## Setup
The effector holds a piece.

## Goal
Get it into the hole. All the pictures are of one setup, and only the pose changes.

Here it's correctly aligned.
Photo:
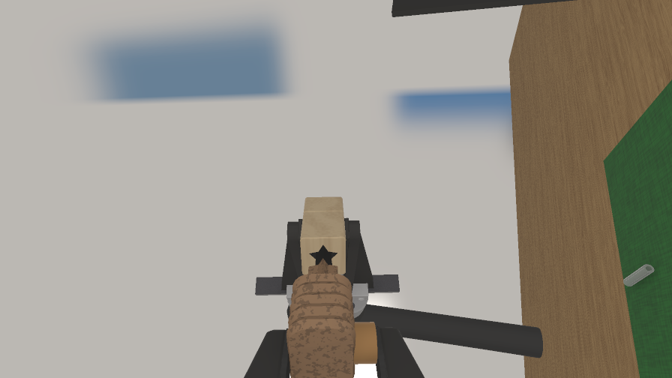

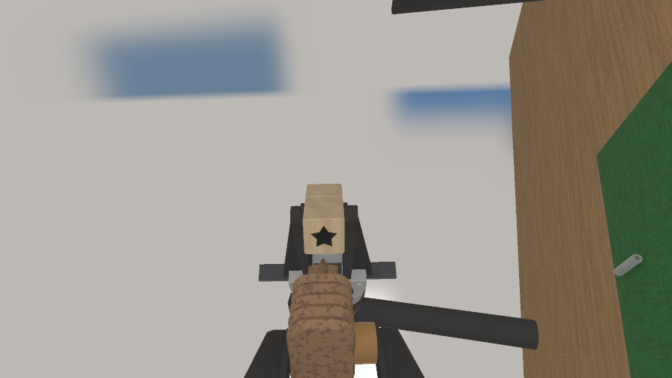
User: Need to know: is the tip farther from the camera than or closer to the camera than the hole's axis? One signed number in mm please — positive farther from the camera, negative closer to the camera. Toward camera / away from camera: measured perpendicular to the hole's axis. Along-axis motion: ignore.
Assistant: -0.1
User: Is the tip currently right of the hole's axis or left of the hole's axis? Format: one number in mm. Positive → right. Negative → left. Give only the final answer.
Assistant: -0.1
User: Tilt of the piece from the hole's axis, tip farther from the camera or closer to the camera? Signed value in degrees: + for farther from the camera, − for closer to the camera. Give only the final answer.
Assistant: 0
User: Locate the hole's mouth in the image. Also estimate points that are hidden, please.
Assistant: [324, 237]

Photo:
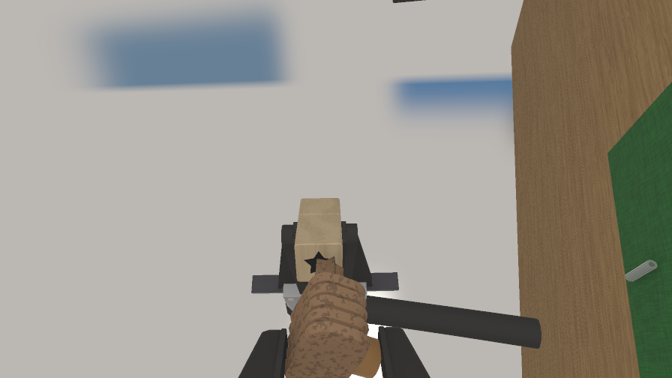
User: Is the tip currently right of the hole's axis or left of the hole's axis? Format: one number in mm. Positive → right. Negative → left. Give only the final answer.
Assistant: 3.4
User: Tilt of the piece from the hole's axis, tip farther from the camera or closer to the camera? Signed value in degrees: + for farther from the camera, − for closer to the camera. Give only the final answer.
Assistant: -2
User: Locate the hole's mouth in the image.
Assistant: [319, 263]

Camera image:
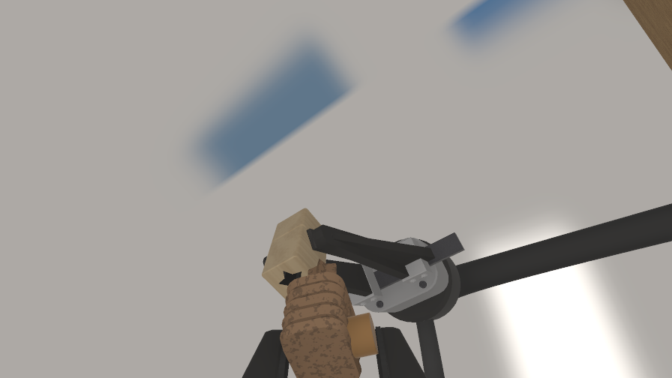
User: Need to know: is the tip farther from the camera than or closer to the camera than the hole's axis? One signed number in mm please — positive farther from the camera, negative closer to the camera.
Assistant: -7.9
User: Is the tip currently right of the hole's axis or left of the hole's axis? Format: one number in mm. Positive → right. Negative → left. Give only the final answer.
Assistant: 10.9
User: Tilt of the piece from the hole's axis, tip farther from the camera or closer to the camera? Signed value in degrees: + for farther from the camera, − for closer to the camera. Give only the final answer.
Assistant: 3
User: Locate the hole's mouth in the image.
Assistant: [292, 280]

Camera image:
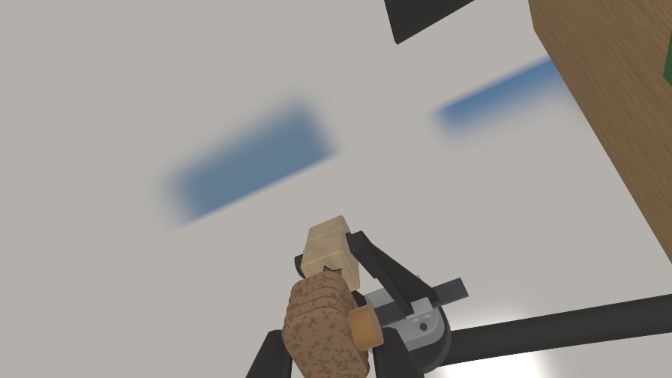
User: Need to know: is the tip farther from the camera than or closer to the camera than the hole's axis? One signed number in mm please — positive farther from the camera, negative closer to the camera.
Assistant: 0.1
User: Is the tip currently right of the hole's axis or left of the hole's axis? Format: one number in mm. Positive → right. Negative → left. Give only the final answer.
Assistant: 0.0
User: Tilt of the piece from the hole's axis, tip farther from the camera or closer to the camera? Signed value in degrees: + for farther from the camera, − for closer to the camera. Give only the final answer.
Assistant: 0
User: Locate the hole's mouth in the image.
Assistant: [330, 277]

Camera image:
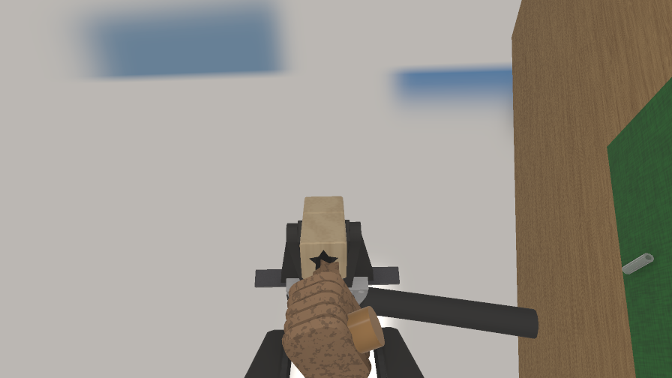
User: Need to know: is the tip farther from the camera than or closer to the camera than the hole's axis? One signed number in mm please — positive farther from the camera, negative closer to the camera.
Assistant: 0.3
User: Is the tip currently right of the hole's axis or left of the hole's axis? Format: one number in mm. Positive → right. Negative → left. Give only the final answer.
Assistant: 1.5
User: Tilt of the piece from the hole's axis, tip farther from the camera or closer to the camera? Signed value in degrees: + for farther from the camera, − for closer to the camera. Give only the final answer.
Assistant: 3
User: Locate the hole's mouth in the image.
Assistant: [323, 261]

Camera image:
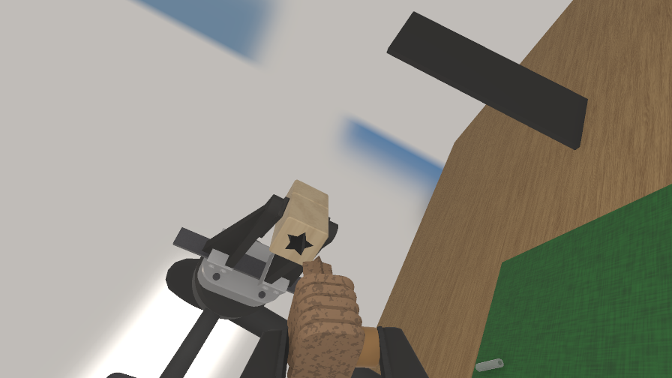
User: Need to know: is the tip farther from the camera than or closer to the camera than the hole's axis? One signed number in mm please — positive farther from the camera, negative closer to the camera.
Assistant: 3.3
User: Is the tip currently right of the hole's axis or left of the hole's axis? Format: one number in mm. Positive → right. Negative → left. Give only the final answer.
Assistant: 7.3
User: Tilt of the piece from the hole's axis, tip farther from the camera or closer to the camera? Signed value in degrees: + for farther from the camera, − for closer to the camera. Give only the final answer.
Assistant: -3
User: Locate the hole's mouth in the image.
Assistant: [298, 243]

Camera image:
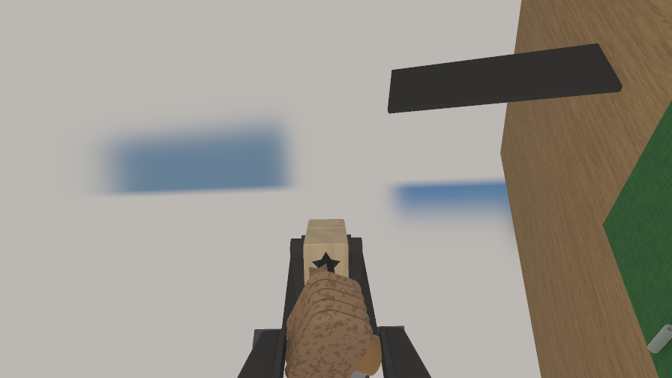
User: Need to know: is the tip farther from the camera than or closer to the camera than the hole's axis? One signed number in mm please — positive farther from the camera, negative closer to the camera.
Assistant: 0.9
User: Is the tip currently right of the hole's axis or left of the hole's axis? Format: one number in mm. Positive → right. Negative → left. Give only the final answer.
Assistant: -2.2
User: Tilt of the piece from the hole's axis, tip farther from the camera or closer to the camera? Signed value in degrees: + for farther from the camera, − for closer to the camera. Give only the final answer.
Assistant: -10
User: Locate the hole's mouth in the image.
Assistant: [326, 265]
